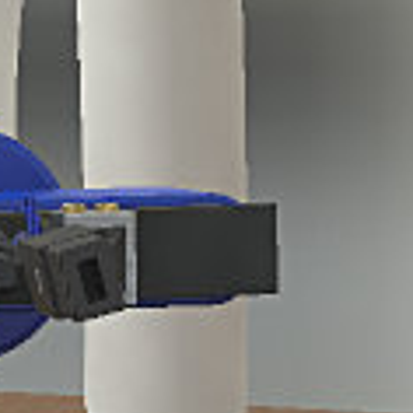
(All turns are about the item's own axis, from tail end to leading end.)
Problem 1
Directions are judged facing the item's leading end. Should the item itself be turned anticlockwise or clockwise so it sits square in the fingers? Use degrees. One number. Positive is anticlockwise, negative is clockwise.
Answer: -14.3
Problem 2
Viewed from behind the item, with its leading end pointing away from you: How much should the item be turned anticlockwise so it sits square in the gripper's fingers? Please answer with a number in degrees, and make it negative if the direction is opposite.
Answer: 14.3
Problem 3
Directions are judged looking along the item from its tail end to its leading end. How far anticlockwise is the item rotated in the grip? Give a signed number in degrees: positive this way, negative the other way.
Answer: -14.3
